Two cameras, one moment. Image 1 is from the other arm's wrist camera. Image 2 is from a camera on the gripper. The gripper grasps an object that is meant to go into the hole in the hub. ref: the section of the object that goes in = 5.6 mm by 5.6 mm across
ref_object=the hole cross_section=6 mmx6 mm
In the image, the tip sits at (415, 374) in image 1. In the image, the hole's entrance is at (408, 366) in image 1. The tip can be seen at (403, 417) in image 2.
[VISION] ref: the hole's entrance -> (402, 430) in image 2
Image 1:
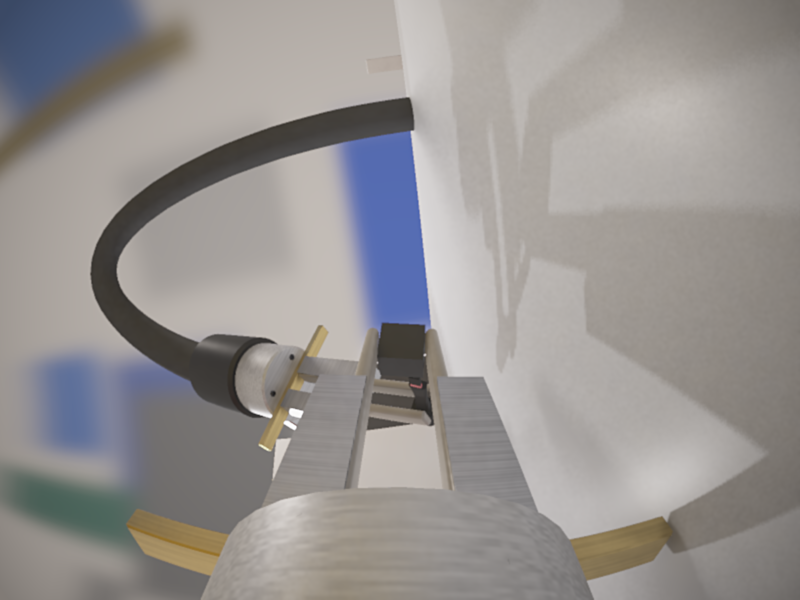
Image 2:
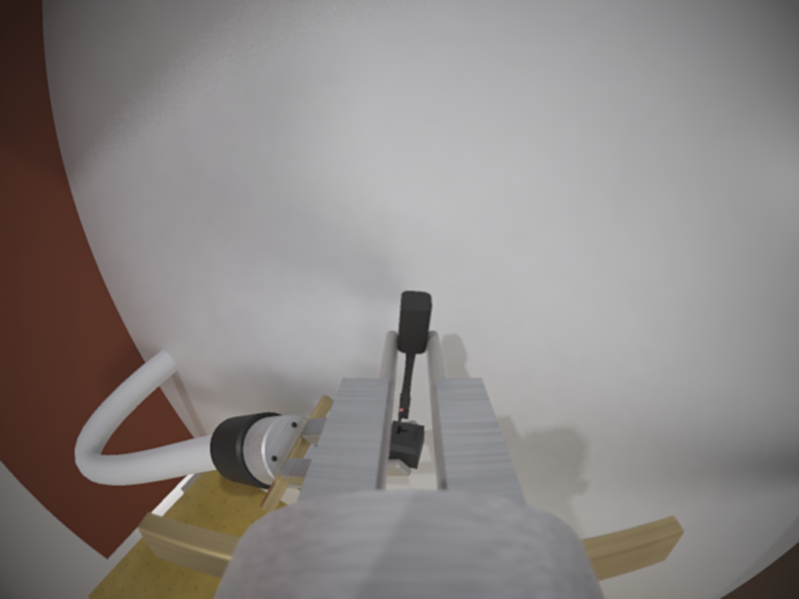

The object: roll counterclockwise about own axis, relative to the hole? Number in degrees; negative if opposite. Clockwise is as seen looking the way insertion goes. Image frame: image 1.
12.3
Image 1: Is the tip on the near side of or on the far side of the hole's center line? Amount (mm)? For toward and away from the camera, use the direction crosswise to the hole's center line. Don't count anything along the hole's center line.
0 mm
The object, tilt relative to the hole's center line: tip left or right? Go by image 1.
left
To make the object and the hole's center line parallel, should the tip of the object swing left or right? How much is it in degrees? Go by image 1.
4.9° right
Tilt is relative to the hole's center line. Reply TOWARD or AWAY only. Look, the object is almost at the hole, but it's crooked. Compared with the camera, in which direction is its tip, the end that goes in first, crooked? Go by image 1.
TOWARD
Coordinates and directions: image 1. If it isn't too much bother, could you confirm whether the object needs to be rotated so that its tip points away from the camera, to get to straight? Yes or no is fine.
Yes
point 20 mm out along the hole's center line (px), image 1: (410, 384)
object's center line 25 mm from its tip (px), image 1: (419, 391)
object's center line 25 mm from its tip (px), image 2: (406, 386)
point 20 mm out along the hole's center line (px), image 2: (401, 408)
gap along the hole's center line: 8 mm
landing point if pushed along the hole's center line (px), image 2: (403, 426)
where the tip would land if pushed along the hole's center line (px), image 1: (414, 366)
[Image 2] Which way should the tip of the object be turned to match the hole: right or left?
Right
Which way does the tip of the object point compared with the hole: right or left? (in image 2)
Left
